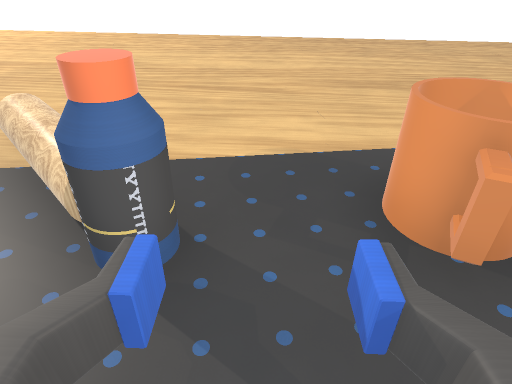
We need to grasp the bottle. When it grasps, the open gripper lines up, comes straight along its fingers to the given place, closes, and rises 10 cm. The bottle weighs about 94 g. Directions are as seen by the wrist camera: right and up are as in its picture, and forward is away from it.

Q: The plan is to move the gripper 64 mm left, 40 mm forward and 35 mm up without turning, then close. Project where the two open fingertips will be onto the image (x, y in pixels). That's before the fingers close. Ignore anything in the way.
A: (45, 167) and (187, 170)

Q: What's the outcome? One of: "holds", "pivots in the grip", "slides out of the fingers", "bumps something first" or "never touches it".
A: holds

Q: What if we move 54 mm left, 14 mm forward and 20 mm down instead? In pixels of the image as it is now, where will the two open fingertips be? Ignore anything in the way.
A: (31, 306) and (200, 310)

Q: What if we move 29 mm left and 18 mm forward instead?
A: (100, 252) and (265, 256)

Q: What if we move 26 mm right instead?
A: (237, 261) and (427, 265)

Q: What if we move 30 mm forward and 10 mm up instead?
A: (181, 224) and (332, 228)

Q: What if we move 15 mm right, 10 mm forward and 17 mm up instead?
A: (208, 209) and (383, 213)

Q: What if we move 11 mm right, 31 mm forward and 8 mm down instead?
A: (207, 265) and (357, 269)

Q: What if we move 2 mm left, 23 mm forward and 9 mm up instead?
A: (173, 228) and (331, 232)

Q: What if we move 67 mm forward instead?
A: (196, 236) and (316, 238)
